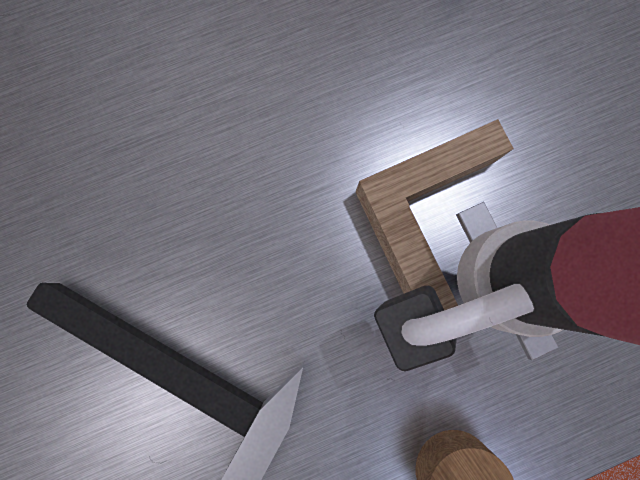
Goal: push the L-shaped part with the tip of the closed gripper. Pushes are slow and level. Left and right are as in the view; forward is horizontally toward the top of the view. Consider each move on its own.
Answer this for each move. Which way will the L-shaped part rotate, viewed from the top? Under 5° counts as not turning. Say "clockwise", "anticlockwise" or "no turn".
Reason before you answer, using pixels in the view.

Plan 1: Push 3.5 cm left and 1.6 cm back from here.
Center of mass: [422, 210]
Path: [465, 281] to [421, 301]
Looking along the push, its line passes 6.4 cm left of the center of mass.
Pushing on the left turns it clockwise.
Answer: clockwise

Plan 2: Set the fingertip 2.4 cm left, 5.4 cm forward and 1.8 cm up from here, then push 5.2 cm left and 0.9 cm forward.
Center of mass: [422, 210]
Path: [438, 209] to [370, 197]
Looking along the push, its line passes 0.2 cm right of the center of mass.
That leaves almost no lever to turn it.
Answer: no turn

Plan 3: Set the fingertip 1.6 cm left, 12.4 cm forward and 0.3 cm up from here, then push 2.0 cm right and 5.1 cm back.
Center of mass: [422, 210]
Path: [440, 129] to [467, 190]
Looking along the push, its line passes 4.2 cm left of the center of mass.
Pushing on the left turns it clockwise.
Answer: clockwise
